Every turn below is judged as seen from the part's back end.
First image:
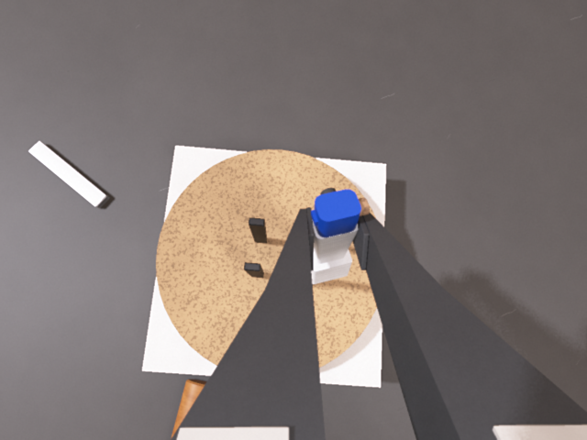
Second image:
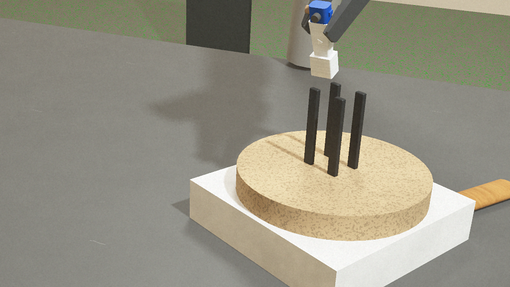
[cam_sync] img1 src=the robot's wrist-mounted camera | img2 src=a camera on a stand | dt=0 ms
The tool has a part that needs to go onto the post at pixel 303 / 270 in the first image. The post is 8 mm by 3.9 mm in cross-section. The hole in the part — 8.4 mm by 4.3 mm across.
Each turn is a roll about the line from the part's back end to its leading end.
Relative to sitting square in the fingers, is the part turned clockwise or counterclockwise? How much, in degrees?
counterclockwise, 14 degrees

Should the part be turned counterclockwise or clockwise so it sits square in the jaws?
clockwise
